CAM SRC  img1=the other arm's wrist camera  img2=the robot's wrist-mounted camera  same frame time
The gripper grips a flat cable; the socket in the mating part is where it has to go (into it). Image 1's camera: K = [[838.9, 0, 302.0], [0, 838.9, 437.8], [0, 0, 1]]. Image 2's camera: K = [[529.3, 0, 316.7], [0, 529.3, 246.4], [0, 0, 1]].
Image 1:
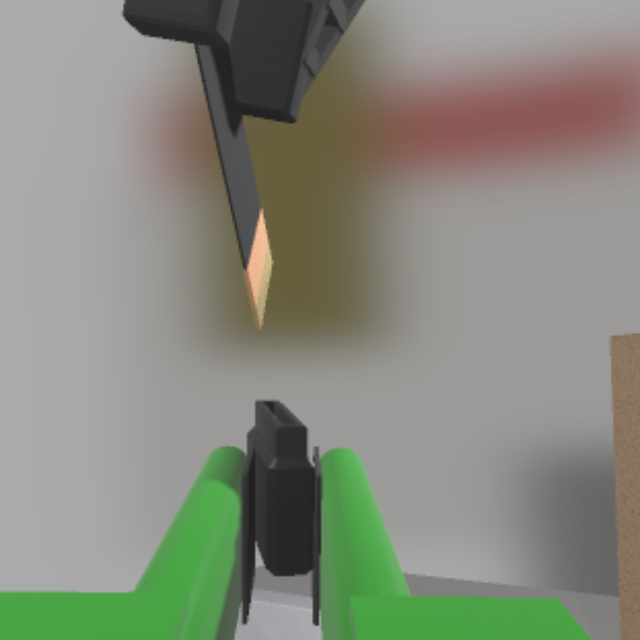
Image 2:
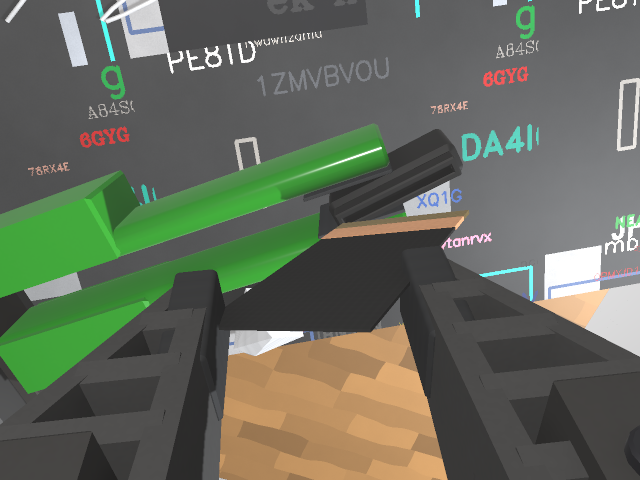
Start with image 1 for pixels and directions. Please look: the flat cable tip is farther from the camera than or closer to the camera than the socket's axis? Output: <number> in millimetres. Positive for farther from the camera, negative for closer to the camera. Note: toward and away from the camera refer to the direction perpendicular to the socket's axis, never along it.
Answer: -0.3
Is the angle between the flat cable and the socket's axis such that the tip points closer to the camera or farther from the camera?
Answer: Farther
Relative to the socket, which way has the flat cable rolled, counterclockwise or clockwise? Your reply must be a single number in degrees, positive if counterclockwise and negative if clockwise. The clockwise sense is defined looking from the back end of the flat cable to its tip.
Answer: -13
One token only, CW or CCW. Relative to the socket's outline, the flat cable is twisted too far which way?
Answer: CW
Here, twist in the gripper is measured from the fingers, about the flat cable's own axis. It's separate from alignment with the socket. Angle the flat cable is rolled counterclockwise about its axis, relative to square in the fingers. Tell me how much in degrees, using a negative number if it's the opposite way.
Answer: 9
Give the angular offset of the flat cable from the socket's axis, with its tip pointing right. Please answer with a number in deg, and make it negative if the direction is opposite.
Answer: 11
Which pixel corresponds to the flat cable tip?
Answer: [265, 293]
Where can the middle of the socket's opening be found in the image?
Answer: [278, 411]
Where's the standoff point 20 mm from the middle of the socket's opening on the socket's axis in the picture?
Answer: [279, 293]
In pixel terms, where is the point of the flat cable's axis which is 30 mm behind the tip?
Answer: [226, 108]
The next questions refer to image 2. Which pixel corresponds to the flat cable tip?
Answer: [401, 218]
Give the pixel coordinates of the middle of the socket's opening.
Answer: [397, 196]
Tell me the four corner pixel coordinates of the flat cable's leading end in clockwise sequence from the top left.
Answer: [344, 223], [466, 210], [467, 213], [345, 226]
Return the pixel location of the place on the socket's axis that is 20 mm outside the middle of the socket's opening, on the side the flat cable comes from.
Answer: [407, 228]
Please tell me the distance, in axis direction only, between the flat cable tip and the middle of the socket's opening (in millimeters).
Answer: 19.9 mm
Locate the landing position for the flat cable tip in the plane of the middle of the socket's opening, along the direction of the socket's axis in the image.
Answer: [392, 187]
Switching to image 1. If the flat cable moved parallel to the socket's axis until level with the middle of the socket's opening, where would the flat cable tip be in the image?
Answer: [264, 411]
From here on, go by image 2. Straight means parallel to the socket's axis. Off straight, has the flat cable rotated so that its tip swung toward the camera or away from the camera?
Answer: Away from the camera
